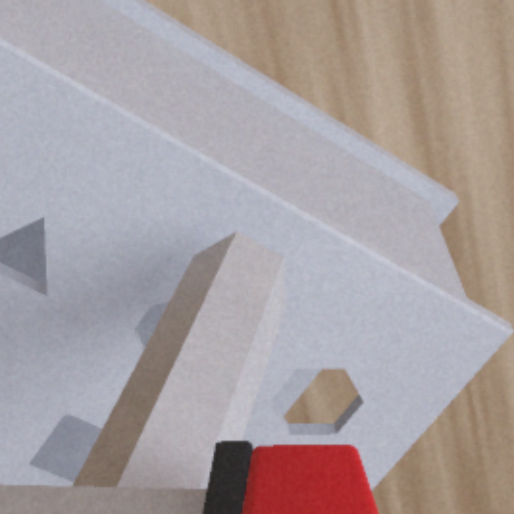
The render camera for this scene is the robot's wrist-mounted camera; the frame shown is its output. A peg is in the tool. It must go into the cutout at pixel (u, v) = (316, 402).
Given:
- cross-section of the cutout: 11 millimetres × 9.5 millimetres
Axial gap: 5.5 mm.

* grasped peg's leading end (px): [240, 280]
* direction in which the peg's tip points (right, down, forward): [0.06, -0.49, 0.87]
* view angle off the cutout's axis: 38 degrees
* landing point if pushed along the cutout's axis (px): [235, 252]
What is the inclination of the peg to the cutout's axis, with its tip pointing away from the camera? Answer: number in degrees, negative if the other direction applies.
13
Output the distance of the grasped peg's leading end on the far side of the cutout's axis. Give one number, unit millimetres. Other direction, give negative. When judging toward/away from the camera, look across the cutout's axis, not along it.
-21.5
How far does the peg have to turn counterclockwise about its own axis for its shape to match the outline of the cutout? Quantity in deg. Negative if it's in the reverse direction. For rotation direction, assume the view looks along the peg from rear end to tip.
23
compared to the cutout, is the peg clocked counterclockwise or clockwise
clockwise
